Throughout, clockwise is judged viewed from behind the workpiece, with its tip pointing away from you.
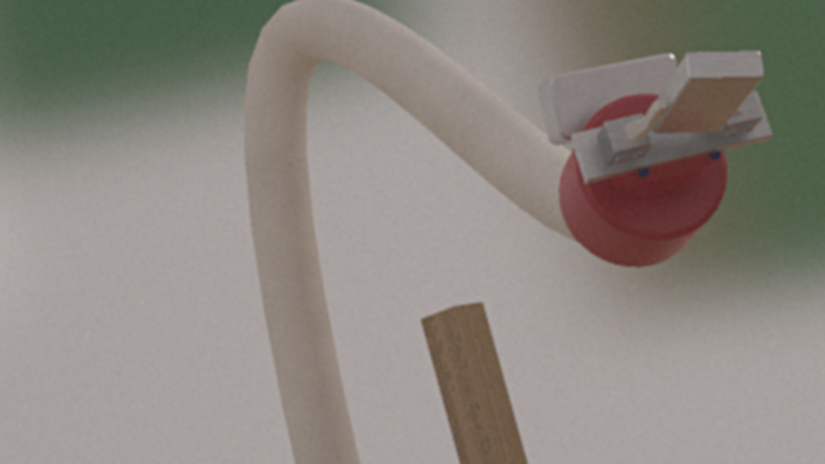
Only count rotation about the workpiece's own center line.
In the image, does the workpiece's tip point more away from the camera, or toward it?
toward

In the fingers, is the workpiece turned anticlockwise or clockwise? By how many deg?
12 degrees anticlockwise

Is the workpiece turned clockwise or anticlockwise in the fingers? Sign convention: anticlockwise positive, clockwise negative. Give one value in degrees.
12
